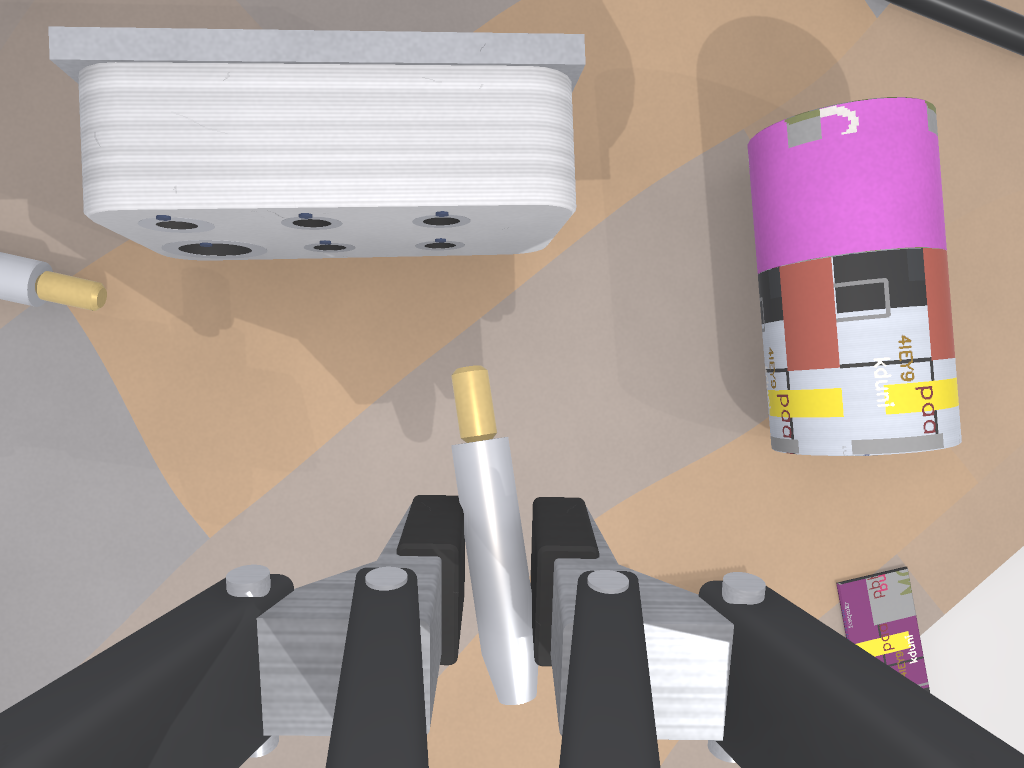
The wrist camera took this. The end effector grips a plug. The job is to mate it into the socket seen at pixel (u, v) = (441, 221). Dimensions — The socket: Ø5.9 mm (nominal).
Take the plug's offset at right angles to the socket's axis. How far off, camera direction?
8.0 mm too close to the camera.
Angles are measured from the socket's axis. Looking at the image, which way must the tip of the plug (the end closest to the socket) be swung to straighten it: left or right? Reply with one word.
right
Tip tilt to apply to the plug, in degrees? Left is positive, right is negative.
-6°
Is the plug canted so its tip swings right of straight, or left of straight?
Left
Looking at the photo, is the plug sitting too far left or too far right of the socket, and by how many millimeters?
Too far right, 3.3 mm
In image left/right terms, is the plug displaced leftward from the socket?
No
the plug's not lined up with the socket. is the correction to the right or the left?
to the left
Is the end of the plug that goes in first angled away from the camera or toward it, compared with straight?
away
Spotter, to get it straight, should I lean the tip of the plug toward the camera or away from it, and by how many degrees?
Toward the camera, 4°
